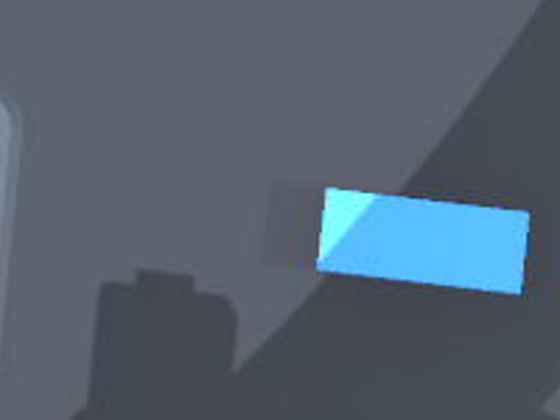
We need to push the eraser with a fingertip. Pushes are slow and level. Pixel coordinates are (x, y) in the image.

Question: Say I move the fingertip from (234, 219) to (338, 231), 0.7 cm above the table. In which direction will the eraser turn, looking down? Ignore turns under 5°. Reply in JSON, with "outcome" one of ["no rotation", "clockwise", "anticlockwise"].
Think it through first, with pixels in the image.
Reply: In the image, it goes mostly right.
The center of mass is at (422, 242).
The push's line passes through the center of mass.
Pushing right, through the center of mass, slides it with almost no turn.
Answer: {"outcome": "no rotation"}
